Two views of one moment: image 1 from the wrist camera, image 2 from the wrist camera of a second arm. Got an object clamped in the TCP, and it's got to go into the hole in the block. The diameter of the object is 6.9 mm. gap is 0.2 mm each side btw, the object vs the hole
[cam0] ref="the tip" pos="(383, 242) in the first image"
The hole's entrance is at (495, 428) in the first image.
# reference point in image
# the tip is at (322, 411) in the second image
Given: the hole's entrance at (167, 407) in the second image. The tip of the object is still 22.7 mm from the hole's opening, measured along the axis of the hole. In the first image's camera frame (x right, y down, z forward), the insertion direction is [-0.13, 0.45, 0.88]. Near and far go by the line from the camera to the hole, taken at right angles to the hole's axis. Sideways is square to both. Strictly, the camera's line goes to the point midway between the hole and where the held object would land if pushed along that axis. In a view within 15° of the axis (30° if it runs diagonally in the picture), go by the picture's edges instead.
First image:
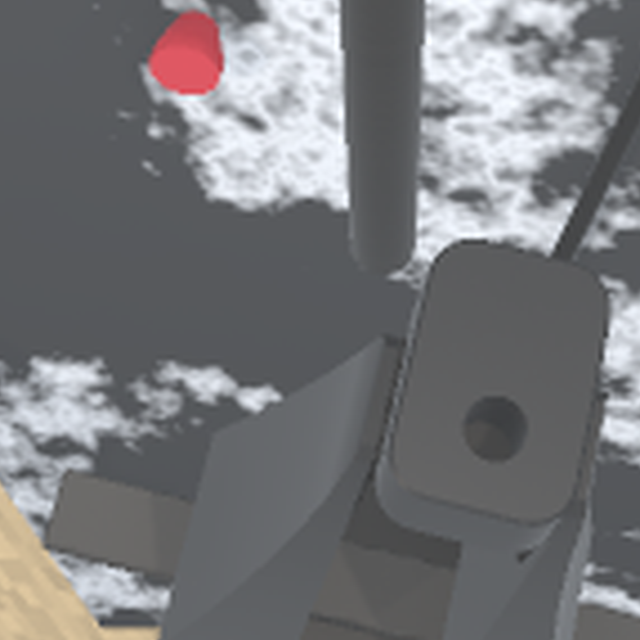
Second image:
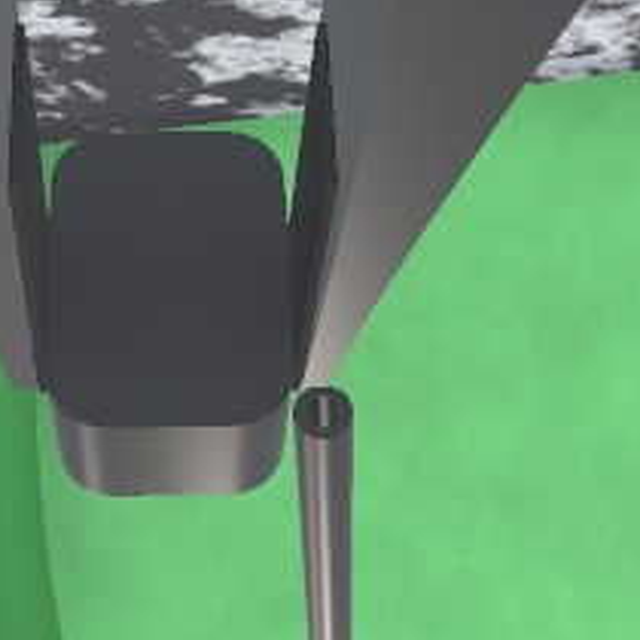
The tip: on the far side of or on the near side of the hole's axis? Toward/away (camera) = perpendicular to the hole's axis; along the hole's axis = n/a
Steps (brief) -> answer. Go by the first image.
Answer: The first image: tip at (383, 242), hole at (495, 428)
The second image: tip at (322, 411), hole at (167, 407)
Let g be the gap along the axis, d the offset away from the first image's camera, and s the offset to the right in the first image
s ≈ -19.2 mm
In the first image it looks 10.0 mm out along the axis: 0.27 g + 0.95 d + 0.13 s = 10.0
In the second image it looks 1.0 mm out along the axis: 0.43 g - 0.89 d + 0.15 s = 1.0
Solving: g = 22.8 mm, d = 6.7 mm
=> far side
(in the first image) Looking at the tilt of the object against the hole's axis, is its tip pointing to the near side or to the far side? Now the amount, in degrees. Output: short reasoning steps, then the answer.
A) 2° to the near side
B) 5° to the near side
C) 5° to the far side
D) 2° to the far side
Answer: If it were straight, the object would be seen about 19° from end-on
It's seen about 17° from end-on
Its tail end leans 19 - 17 = 2° to the near side, so its tip points to the far side
=> D
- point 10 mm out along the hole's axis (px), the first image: (508, 406)
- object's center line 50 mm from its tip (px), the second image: (327, 572)
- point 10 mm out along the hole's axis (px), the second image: (168, 448)
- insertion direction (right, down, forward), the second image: [0.00, -0.45, -0.89]
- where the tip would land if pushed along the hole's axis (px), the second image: (340, 315)
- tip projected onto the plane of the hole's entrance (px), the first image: (364, 305)
